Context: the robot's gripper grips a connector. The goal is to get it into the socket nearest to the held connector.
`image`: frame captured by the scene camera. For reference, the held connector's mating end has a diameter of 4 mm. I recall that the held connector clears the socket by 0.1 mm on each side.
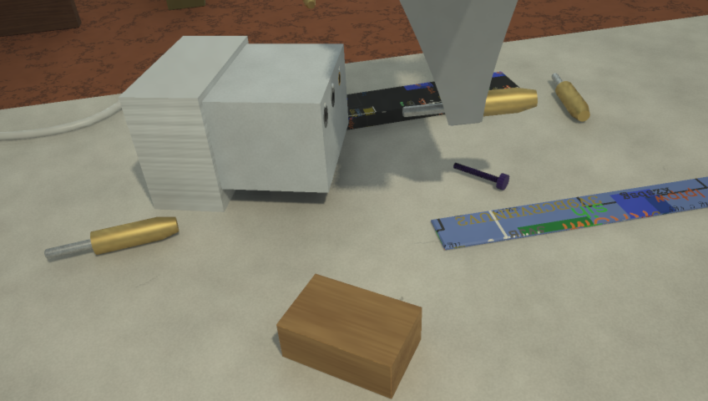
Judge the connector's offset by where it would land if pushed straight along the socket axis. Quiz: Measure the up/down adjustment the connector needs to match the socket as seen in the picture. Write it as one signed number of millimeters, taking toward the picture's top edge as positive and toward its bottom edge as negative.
-2 mm

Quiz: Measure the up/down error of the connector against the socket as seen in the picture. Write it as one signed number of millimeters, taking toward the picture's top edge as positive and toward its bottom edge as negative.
+2 mm

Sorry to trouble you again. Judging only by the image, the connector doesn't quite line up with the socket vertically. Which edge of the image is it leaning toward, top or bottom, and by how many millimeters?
Top, 2 mm

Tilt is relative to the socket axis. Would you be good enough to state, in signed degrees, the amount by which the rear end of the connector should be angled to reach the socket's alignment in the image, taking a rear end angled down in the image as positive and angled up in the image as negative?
+7°

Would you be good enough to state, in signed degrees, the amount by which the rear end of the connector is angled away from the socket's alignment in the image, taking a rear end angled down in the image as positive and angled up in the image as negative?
-7°
